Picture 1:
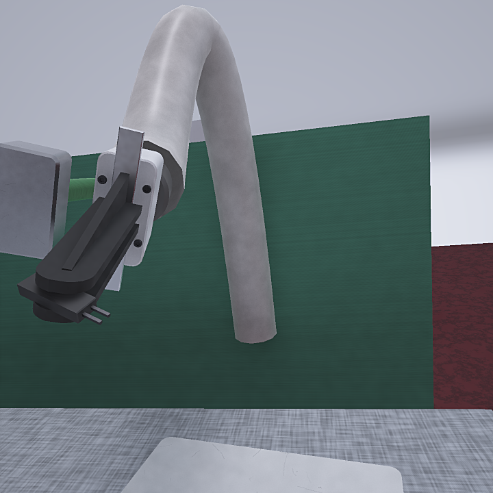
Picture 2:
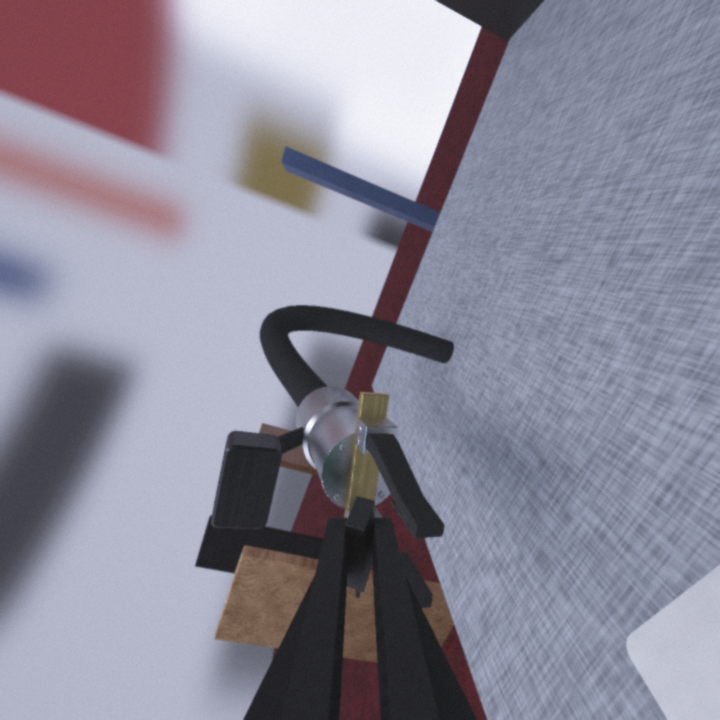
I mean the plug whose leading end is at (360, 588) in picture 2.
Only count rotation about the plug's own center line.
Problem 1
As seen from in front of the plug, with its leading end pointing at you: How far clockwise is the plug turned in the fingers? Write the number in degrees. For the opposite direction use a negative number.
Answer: -17.9
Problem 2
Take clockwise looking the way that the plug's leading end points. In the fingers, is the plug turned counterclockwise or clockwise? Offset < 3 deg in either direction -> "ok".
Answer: clockwise
